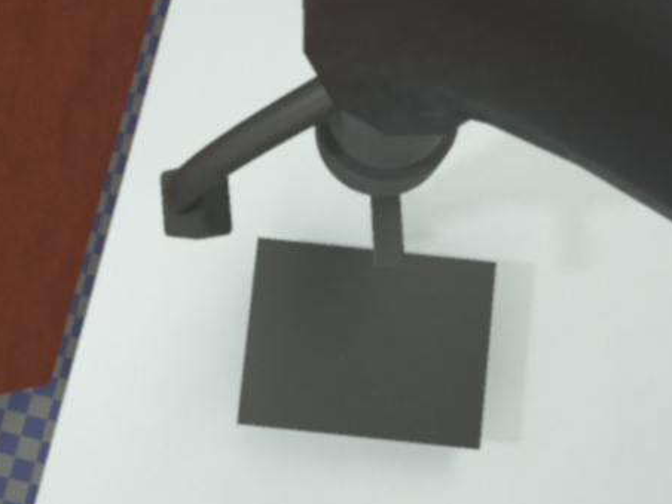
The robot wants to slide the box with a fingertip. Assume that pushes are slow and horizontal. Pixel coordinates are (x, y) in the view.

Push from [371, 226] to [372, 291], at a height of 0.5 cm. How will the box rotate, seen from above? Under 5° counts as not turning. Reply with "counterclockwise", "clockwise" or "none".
none
